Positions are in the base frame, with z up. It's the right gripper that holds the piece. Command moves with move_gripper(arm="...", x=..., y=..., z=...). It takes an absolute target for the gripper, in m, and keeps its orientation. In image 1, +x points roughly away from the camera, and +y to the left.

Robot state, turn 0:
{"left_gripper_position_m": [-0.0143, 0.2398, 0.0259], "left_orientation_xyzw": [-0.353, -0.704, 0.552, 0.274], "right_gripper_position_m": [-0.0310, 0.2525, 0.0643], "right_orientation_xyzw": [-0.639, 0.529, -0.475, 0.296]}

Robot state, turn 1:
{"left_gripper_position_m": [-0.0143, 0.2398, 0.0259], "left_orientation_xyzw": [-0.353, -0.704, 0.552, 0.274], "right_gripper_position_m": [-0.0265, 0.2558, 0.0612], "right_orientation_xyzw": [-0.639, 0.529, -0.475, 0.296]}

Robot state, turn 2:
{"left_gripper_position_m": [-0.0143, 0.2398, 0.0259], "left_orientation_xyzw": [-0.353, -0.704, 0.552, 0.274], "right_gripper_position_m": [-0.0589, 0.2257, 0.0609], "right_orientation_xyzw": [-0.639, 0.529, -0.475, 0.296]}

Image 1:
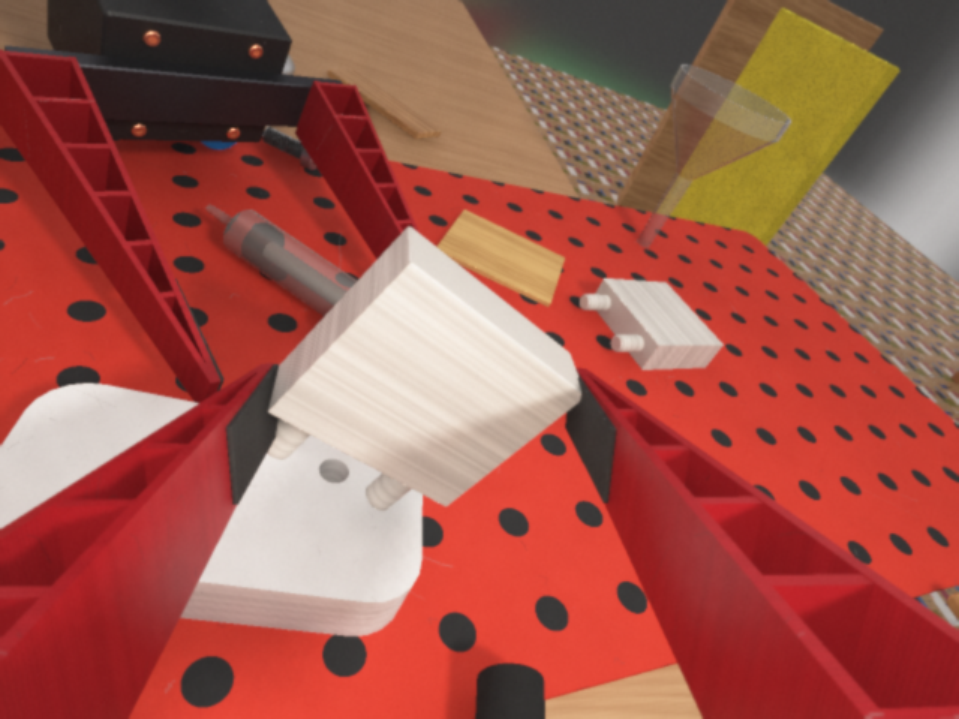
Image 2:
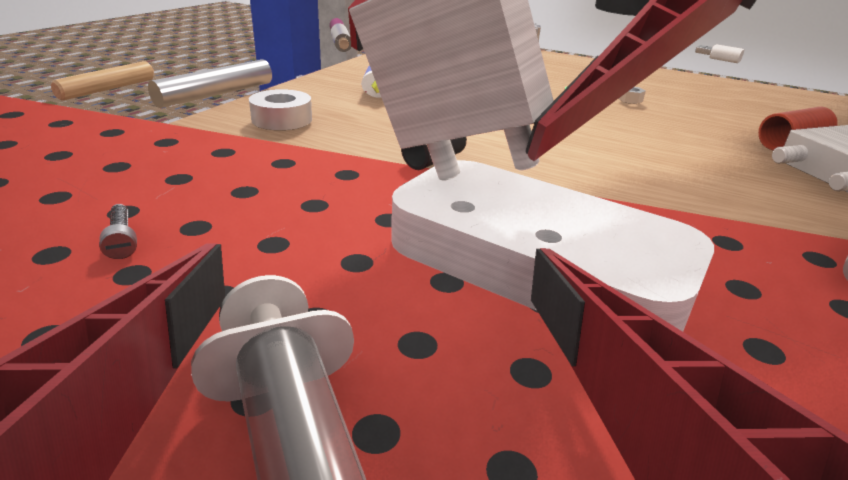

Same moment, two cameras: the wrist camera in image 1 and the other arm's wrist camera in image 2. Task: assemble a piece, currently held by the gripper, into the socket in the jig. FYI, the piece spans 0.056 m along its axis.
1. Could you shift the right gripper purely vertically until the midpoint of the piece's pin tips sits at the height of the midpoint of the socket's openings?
move_gripper(arm="right", x=-0.0589, y=0.2257, z=0.0517)
